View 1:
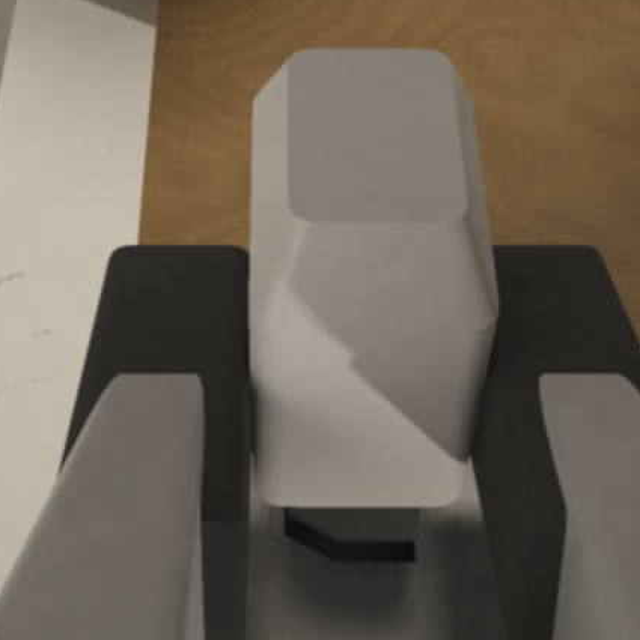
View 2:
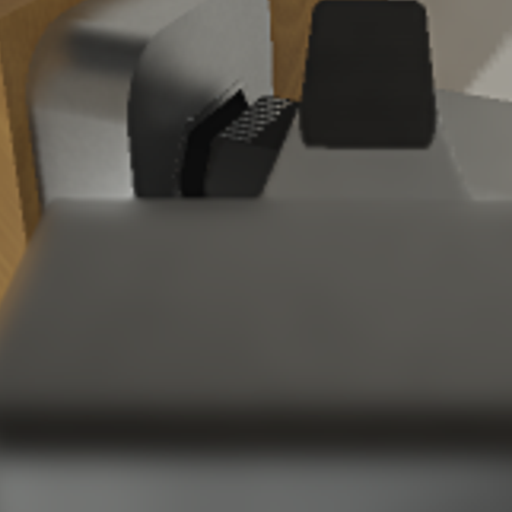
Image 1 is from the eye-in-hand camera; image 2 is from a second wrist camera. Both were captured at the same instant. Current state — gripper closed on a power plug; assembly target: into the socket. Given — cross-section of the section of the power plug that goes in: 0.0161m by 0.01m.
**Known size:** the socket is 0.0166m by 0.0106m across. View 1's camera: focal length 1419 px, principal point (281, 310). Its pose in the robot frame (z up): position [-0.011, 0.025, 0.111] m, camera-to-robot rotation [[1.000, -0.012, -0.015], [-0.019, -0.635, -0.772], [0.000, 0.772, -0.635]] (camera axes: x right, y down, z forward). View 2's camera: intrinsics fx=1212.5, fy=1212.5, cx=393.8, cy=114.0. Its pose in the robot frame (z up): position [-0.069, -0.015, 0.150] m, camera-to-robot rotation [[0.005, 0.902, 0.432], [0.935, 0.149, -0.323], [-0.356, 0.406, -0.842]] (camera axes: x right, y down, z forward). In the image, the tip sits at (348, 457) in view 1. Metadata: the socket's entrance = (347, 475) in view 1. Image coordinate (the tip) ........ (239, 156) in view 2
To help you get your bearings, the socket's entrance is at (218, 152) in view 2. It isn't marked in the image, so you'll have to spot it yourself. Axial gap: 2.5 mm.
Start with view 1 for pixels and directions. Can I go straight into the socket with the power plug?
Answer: Yes. It's lined up and straight, so slide it straight in.
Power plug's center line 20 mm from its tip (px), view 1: (360, 302)
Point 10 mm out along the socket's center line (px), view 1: (351, 405)
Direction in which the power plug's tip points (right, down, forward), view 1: [-0.01, 0.63, 0.77]
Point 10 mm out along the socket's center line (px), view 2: (301, 169)
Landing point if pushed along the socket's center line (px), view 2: (218, 152)
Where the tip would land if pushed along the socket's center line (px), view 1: (347, 473)
